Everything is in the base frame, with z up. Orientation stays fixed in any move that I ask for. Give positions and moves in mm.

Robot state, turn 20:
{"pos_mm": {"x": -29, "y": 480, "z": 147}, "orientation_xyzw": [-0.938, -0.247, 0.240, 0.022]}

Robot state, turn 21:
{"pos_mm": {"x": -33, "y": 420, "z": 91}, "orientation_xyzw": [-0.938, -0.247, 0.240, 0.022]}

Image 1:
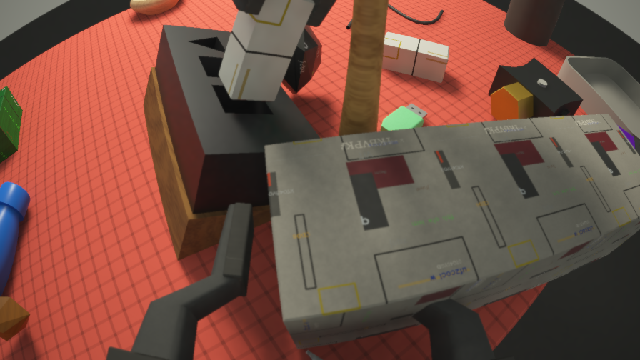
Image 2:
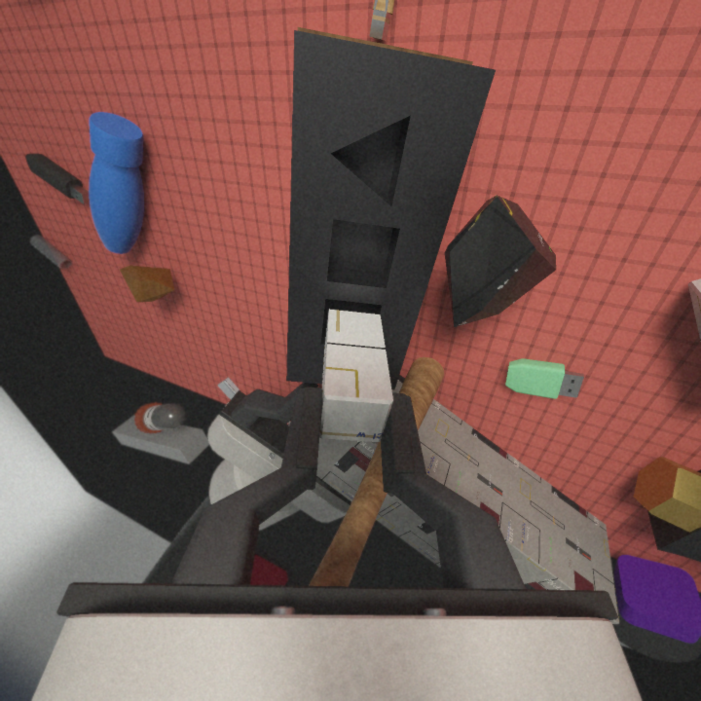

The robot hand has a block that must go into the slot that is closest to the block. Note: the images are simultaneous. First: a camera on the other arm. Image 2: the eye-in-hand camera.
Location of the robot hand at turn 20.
{"x": -29, "y": 480, "z": 147}
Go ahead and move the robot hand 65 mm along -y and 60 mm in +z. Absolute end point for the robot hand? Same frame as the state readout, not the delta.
{"x": -33, "y": 355, "z": 151}
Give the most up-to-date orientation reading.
[-0.938, -0.247, 0.240, 0.022]
